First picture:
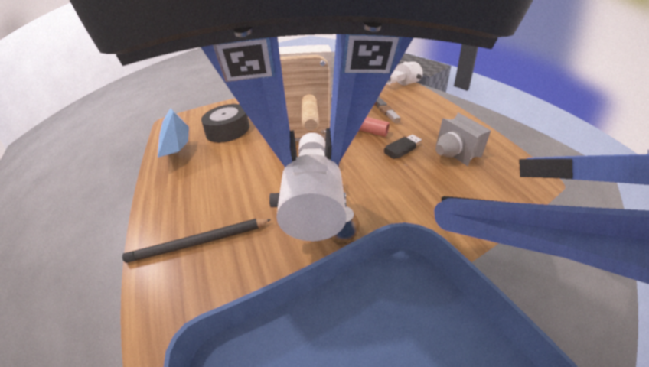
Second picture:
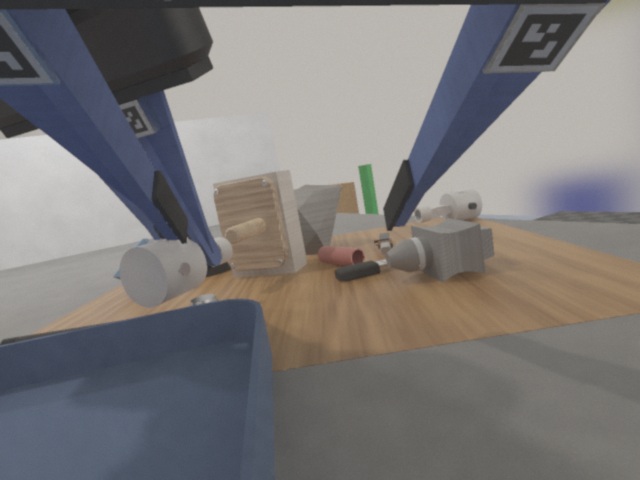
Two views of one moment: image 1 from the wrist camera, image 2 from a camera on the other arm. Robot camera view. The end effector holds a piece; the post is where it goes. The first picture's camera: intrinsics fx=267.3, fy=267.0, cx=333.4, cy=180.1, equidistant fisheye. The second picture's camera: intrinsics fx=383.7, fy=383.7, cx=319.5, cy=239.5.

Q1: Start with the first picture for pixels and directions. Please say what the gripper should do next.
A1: Tilt the piece's rear end 3° to the right, pivoting on its leading end. Move the piece 7 mm nearer to the camera. Then guide it straight on.
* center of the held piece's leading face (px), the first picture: [312, 144]
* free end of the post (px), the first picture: [310, 125]
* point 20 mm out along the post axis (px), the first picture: [311, 139]
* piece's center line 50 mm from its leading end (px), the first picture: [311, 192]
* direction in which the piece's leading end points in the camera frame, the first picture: [-0.06, -0.63, 0.78]
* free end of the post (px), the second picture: [231, 236]
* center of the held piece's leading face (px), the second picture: [222, 249]
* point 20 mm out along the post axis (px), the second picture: [215, 242]
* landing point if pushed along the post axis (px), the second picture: [233, 244]
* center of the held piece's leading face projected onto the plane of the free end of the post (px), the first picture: [311, 132]

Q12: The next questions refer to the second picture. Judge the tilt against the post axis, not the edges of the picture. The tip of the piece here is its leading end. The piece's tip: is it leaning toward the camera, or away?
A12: toward

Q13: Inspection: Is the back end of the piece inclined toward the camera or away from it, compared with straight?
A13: The back end is inclined 2° away from the camera.

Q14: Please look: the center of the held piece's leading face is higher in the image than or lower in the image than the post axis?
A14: lower

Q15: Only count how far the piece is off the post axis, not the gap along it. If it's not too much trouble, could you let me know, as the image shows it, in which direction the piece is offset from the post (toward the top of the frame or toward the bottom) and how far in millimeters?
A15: Toward the bottom of the frame, 6 mm
